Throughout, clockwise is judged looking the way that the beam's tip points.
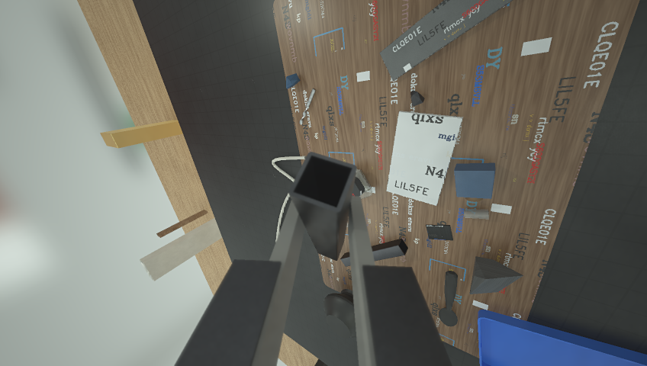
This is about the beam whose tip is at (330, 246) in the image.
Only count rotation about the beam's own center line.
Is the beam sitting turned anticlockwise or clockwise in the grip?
Clockwise
